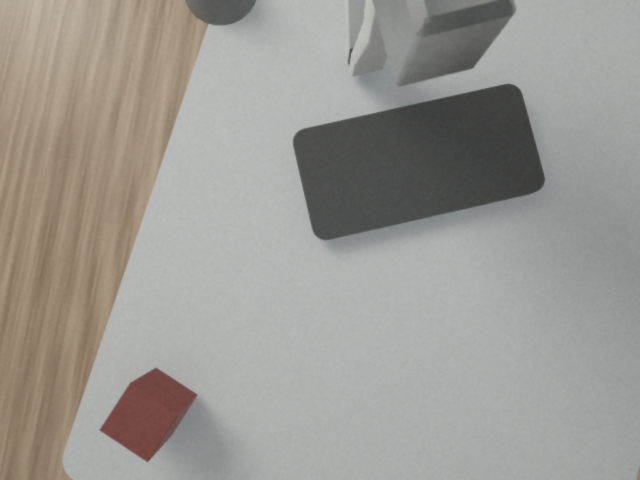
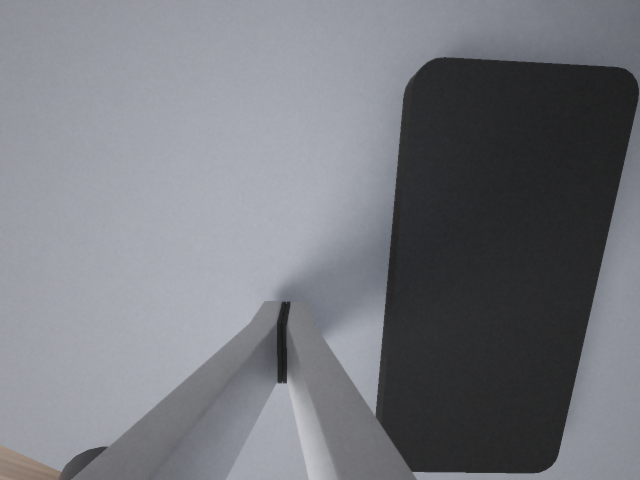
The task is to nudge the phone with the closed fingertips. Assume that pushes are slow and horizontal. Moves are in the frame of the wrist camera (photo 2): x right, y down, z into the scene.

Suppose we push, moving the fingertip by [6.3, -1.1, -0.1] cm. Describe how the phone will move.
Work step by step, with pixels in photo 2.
The push goes from [286, 328] to [442, 301].
In photo 2, it goes mostly right.
The center of mass is at [487, 290].
The push's line passes through the center of mass.
Pushing right, through the center of mass, slides it with almost no turn.
Answer: It slides along with almost no turn.

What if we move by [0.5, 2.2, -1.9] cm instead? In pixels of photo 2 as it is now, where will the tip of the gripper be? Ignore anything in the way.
[295, 407]

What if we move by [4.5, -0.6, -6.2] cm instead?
[479, 393]

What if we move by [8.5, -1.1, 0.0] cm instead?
[495, 300]

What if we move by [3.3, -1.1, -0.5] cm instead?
[368, 302]

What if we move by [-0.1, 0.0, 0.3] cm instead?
[284, 325]
